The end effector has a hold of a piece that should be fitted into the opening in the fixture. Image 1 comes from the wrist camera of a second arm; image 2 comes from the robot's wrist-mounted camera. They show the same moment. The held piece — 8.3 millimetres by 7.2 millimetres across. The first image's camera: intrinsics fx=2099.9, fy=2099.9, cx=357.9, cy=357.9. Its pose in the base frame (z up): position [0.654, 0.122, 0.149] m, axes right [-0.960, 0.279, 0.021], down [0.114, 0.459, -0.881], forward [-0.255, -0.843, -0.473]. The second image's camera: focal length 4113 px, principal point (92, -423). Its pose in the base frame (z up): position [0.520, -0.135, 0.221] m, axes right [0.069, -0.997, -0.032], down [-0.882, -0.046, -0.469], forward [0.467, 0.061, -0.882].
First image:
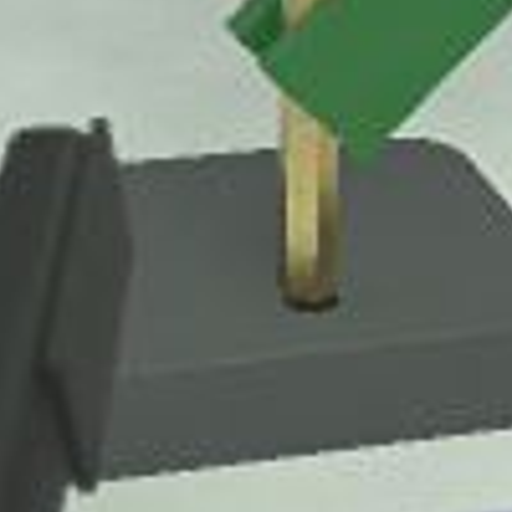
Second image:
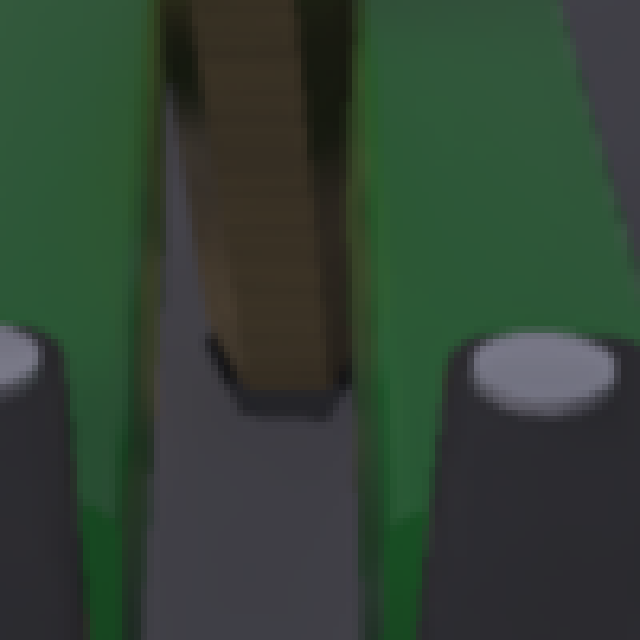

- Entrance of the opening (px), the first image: (311, 300)
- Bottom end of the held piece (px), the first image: (306, 287)
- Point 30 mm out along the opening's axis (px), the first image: (313, 100)
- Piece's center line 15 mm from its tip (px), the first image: (308, 191)
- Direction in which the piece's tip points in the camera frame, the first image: [-0.03, 0.86, 0.51]
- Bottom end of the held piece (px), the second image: (288, 320)
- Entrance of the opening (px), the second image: (288, 347)
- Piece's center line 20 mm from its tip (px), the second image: (273, 184)
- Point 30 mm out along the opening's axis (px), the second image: (294, 143)
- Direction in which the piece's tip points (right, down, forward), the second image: [0.08, 0.48, 0.88]
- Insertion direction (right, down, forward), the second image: [0.03, 0.47, 0.88]
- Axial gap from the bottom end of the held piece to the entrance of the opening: 2 mm
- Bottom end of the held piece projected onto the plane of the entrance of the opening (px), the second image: (288, 333)
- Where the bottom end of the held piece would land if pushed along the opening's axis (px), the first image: (306, 301)
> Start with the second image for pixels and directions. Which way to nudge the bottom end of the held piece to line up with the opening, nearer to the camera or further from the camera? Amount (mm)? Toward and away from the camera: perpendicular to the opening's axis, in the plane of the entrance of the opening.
1 mm nearer
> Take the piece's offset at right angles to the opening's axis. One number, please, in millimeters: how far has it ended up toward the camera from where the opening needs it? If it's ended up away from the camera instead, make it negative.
-1 mm
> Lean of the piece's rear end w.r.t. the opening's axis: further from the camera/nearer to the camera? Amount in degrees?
0.3° further
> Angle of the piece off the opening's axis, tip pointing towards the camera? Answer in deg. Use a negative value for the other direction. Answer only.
0.3
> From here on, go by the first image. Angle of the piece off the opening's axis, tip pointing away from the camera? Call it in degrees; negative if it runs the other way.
2.6
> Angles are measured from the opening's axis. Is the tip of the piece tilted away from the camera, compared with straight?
Yes
